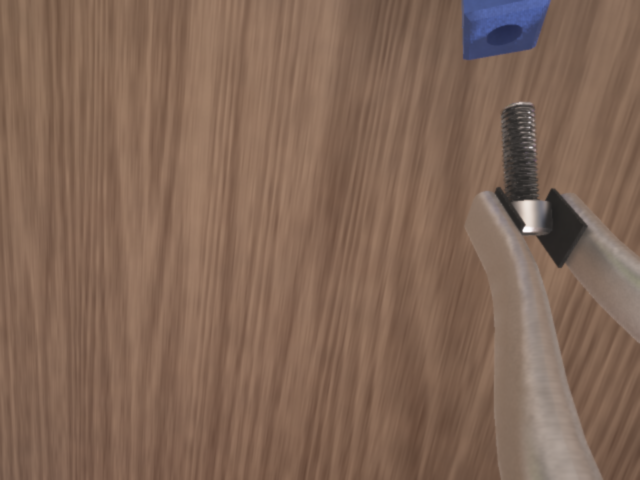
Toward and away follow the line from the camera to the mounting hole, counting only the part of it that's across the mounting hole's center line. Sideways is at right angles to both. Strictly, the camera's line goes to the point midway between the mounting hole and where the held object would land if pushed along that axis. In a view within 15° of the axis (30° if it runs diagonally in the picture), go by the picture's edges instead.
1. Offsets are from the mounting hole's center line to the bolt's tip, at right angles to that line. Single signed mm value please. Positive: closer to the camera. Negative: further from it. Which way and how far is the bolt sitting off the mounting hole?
2.0

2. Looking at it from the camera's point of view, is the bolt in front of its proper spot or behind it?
front

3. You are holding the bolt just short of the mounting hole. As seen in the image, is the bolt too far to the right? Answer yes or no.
Yes
